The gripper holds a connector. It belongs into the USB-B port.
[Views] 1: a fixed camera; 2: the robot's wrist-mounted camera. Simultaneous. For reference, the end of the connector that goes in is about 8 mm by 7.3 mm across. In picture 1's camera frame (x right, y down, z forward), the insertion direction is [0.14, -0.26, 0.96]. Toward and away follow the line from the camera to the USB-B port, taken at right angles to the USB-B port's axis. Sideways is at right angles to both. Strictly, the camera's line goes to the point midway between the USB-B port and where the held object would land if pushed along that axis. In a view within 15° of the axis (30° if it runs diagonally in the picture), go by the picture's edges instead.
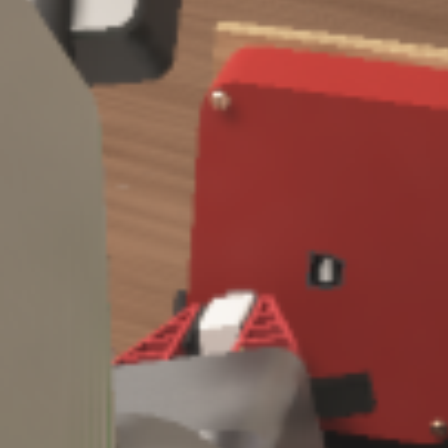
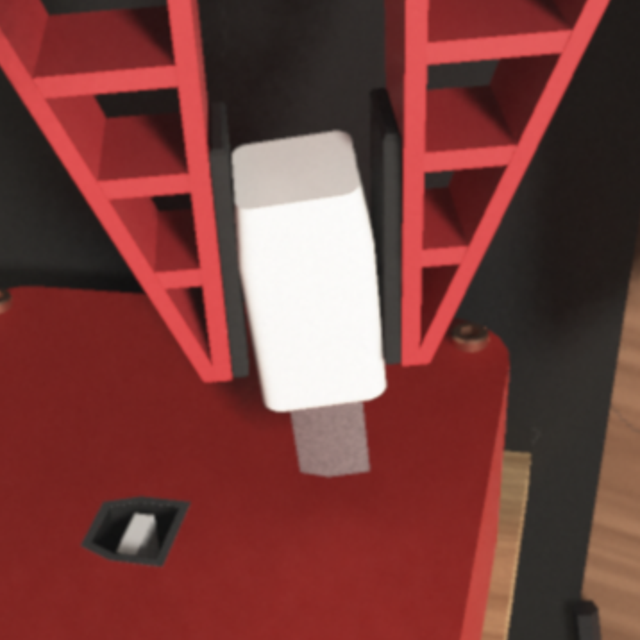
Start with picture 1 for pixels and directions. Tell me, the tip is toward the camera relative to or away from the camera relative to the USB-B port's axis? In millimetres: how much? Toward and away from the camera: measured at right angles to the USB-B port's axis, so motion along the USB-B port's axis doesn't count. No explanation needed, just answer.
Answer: 15 mm away
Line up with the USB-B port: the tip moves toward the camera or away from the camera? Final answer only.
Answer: Toward
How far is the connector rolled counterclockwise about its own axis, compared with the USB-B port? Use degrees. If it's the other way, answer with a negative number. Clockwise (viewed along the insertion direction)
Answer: 16
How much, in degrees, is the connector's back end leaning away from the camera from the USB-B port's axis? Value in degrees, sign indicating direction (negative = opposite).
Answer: -8
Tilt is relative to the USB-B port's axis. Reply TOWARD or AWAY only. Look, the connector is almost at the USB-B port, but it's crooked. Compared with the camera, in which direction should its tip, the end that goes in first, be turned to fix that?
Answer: TOWARD
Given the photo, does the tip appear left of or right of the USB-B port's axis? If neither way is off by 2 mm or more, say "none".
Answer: Left
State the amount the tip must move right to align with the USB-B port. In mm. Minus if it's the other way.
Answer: 17
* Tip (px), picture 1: x=244, y=303
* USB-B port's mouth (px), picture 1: x=325, y=271
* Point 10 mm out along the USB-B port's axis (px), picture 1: x=319, y=287
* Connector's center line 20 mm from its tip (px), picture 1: x=232, y=326
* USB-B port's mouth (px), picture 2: x=134, y=528
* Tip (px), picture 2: x=332, y=450
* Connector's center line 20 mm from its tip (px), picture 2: x=313, y=308
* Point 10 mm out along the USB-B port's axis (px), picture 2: x=121, y=458
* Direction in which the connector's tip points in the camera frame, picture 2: [0.14, 0.65, 0.74]
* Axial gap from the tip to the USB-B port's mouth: 6 mm
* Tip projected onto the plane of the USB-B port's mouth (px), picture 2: x=334, y=490
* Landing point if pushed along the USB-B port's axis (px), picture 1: x=248, y=294
